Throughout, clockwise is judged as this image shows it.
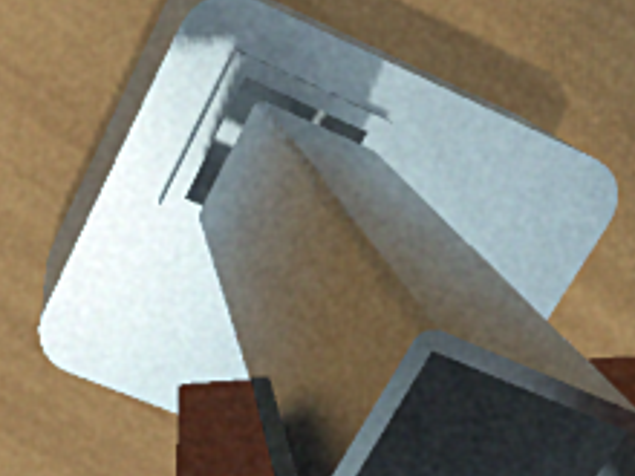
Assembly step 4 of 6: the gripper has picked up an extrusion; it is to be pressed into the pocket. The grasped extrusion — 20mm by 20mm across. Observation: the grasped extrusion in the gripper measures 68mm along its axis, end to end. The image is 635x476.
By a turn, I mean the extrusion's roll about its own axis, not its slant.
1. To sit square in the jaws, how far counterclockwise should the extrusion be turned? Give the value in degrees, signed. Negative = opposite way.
28
